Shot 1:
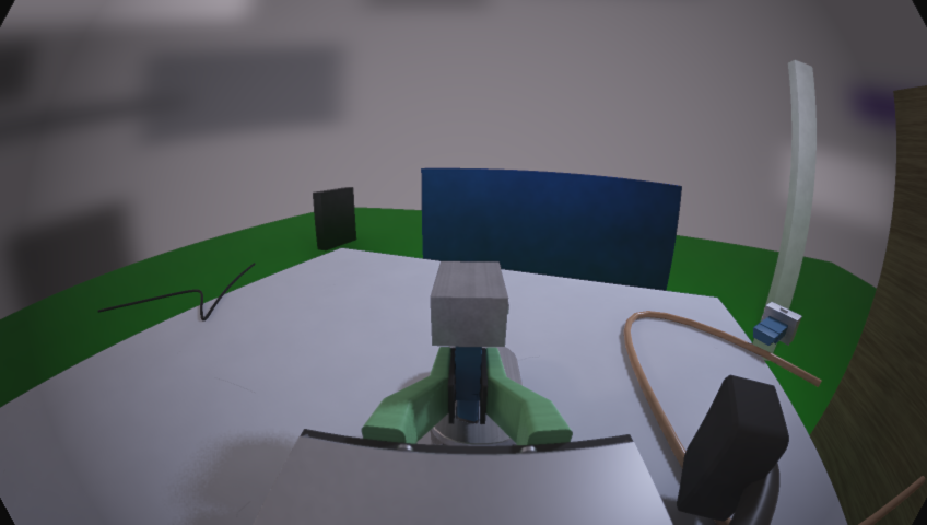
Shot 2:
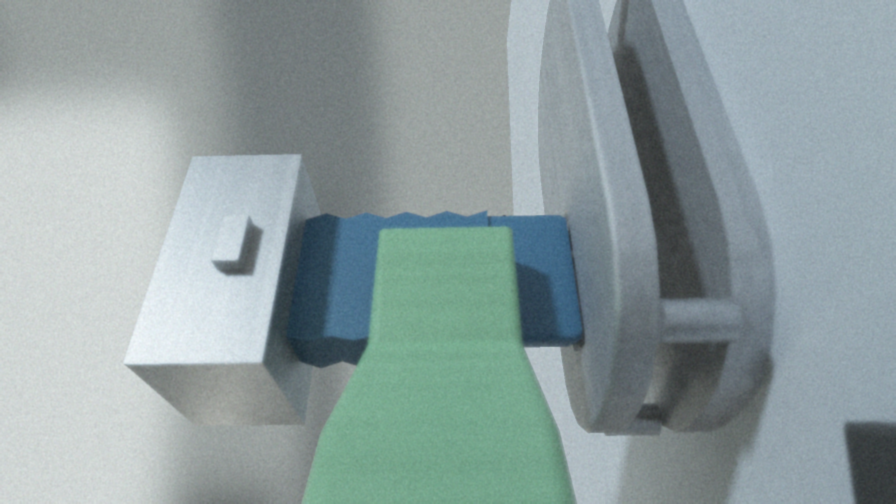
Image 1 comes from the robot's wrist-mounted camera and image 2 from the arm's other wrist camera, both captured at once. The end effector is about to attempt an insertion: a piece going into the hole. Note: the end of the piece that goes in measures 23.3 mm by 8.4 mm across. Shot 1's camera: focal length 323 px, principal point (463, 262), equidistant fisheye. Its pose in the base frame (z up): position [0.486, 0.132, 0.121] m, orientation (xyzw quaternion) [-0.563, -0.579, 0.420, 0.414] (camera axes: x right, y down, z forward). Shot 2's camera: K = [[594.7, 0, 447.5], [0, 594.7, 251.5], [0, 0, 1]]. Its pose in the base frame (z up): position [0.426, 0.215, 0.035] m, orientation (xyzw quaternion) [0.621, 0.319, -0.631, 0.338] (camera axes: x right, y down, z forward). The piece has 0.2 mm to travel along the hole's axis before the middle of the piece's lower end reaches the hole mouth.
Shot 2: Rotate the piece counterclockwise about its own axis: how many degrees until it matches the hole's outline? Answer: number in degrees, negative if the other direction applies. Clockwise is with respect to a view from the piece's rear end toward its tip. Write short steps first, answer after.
Across its tip, its midline runs from (562, 231) to (578, 345)
Matched to the hole, that would run from (562, 231) to (578, 345)
So it's rolled about 0°
Final answer: 0
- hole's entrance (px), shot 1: (467, 404)
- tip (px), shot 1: (467, 404)
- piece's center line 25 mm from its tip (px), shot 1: (468, 360)
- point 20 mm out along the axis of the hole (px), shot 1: (468, 370)
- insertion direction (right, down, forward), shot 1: [-0.01, 0.95, 0.30]
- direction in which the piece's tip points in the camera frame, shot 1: [-0.01, 0.95, 0.30]
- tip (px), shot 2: (570, 284)
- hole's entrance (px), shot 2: (571, 284)
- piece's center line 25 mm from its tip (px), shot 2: (416, 287)
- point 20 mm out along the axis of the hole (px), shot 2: (447, 286)
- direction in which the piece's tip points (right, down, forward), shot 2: [1.00, -0.02, -0.02]
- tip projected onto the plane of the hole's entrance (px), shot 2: (571, 284)
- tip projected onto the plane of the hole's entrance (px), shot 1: (467, 404)

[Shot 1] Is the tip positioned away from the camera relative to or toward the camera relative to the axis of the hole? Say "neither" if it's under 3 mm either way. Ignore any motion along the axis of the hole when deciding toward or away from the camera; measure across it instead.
neither

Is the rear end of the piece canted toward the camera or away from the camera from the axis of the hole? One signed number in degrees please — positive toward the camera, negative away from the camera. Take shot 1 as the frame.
0
